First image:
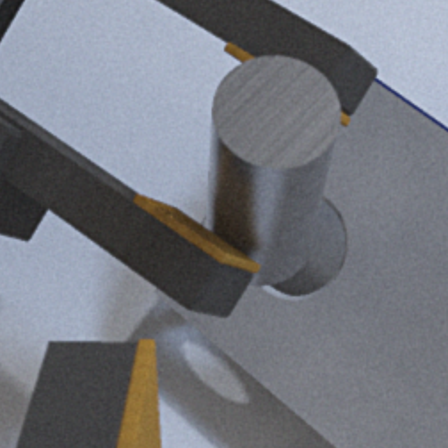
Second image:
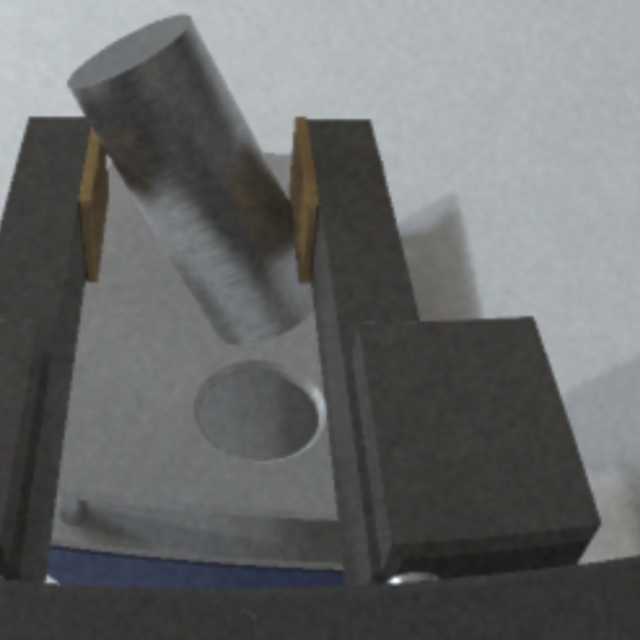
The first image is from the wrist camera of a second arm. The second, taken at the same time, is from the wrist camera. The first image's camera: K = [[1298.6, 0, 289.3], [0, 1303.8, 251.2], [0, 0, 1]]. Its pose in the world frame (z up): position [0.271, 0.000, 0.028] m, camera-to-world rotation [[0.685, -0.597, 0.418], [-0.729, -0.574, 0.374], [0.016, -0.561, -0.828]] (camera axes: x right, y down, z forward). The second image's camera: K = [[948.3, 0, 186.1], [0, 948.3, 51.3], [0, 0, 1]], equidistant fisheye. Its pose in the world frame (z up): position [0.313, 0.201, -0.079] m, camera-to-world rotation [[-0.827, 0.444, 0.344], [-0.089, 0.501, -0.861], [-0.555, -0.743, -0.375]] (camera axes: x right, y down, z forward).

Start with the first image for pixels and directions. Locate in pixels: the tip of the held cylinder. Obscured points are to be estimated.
(258, 236)
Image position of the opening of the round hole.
(295, 244)
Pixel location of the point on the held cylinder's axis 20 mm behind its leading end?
(265, 187)
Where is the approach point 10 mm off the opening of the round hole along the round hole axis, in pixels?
(275, 238)
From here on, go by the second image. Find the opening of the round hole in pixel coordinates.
(260, 409)
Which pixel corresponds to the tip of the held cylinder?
(271, 302)
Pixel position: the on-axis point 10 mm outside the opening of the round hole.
(265, 371)
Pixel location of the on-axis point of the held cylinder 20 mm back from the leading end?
(212, 200)
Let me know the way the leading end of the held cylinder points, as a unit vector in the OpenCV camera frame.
[0.46, 0.85, 0.25]
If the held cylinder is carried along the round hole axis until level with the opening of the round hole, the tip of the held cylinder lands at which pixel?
(258, 397)
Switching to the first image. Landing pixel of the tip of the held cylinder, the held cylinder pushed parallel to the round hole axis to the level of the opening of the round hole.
(306, 250)
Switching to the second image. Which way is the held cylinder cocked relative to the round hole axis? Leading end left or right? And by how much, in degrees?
31° right
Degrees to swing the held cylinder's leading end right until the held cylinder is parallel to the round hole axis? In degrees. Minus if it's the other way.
-31
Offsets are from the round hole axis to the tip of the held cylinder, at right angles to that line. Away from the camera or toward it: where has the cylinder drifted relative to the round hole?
Away from it
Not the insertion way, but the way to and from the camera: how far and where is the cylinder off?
2.6 mm too far from the camera
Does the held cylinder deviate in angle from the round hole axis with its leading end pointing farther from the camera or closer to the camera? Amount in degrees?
9° closer
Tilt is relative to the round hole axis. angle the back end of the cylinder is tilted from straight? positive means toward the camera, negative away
-9°
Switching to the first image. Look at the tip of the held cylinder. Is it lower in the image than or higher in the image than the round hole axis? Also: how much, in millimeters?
0.6 mm lower
